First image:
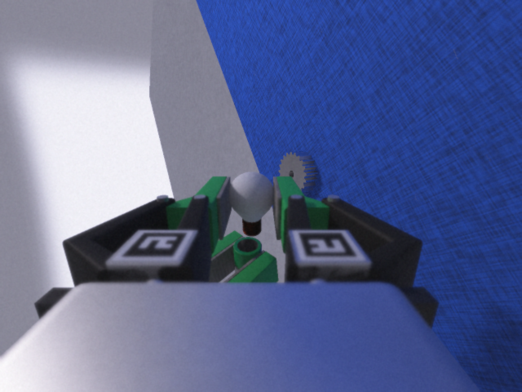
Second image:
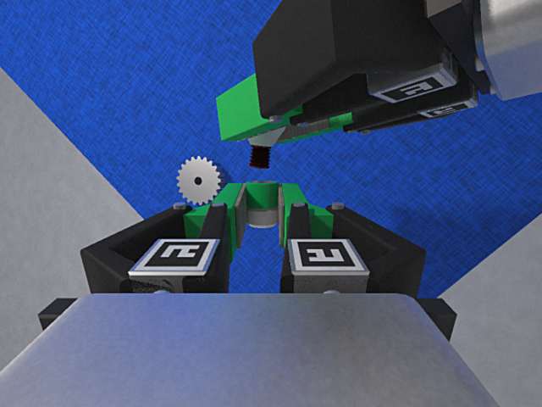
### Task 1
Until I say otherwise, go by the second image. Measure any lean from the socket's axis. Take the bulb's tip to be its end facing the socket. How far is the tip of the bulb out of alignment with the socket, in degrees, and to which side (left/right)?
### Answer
6 degrees, left

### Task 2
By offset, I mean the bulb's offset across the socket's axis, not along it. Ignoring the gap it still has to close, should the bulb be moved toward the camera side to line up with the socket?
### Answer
Yes

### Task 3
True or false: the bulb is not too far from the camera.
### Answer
False

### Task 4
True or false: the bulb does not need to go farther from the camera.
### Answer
True

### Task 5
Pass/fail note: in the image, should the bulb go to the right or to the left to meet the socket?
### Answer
To the right

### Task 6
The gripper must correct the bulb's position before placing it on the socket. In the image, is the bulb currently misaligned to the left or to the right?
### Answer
To the left

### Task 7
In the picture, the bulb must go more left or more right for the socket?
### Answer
More right

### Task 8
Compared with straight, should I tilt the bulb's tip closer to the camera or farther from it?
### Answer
Closer to the camera.
